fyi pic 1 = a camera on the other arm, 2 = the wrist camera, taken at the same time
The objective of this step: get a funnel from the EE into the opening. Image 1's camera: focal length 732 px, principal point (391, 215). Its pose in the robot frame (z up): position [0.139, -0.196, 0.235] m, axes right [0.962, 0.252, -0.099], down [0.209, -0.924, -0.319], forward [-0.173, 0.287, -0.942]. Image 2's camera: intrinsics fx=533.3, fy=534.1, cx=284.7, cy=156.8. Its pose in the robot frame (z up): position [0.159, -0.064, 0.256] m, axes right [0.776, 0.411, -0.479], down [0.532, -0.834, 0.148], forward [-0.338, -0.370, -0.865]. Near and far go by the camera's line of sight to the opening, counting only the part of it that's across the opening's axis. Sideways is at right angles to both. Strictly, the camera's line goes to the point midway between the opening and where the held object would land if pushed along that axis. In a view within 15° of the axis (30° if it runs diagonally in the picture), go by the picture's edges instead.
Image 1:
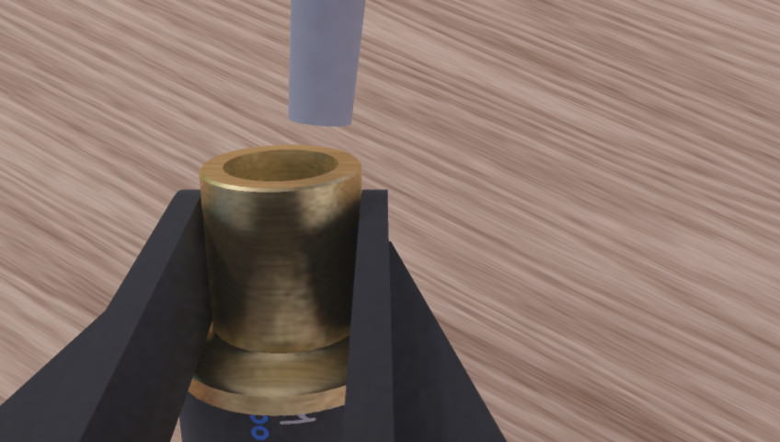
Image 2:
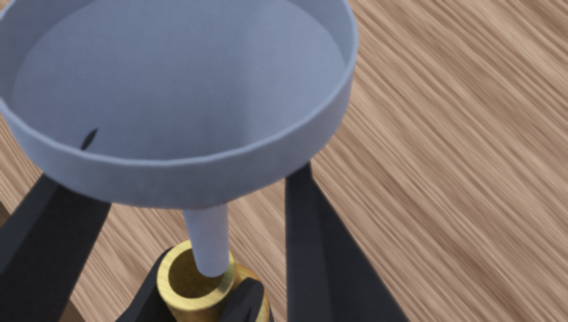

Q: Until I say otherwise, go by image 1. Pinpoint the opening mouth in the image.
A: (281, 164)
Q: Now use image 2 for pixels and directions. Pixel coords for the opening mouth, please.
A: (196, 271)
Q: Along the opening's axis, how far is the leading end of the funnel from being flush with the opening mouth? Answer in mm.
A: 6 mm
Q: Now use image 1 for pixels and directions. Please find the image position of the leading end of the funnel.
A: (319, 120)
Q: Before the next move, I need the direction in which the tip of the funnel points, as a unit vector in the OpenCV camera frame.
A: [-0.10, 0.96, 0.27]
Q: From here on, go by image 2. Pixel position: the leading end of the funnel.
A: (213, 262)
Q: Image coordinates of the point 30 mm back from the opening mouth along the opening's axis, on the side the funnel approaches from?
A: (170, 217)
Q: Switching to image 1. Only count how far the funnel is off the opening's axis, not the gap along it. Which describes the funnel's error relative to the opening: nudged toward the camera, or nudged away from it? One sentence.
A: It's nudged away from the camera.
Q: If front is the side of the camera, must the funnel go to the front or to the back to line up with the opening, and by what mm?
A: To the front, 2 mm.
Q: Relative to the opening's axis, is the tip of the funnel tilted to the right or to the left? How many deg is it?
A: 6.0° left
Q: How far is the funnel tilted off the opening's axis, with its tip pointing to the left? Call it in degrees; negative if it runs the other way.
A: 6.0
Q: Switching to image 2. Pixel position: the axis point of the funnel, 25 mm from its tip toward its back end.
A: (205, 212)
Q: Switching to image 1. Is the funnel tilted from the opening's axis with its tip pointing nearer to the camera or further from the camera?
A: Nearer
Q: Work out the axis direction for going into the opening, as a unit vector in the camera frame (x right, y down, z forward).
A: [0.00, 0.94, 0.34]
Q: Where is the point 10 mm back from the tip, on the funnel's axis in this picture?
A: (324, 52)
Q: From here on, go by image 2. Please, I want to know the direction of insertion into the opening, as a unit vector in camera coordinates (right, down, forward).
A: [0.09, 0.62, 0.78]
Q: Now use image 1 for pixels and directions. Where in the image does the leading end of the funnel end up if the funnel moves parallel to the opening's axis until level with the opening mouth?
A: (321, 159)
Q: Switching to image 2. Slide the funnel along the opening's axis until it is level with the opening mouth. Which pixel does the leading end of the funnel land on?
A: (216, 271)
